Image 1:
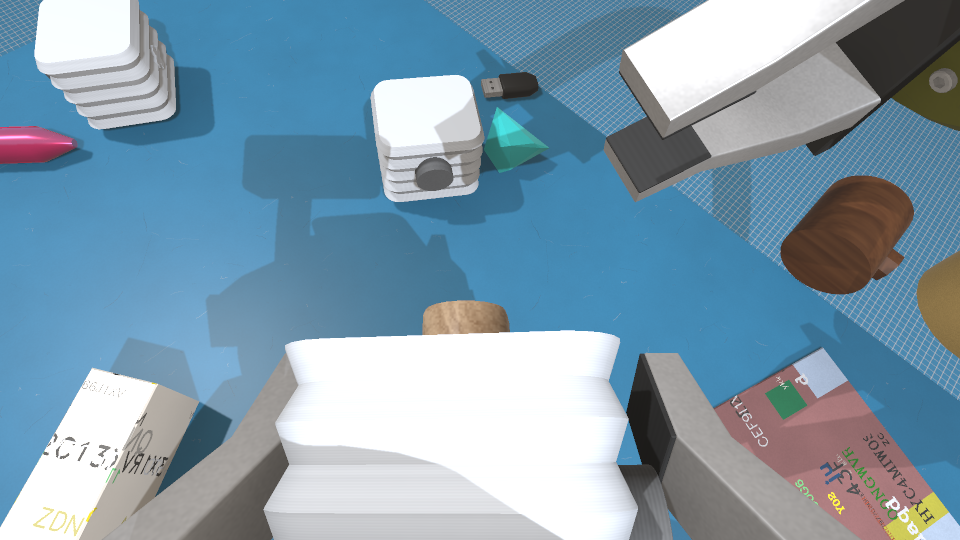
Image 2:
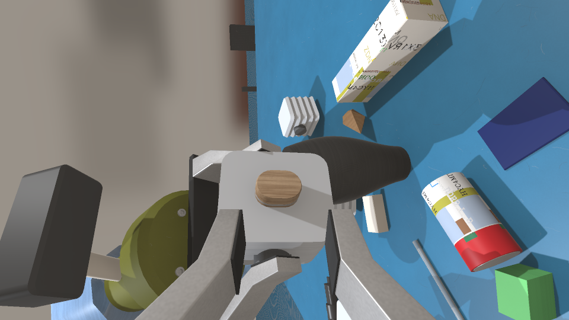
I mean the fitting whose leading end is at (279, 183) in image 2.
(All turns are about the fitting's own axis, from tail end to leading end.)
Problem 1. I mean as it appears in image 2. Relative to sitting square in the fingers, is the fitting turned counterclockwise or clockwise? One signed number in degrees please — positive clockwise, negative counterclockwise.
6
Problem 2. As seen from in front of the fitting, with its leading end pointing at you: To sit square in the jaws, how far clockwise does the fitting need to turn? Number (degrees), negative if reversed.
-6
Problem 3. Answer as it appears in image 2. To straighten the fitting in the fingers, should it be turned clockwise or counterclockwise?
counterclockwise
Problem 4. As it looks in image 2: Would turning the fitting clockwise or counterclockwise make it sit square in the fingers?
counterclockwise
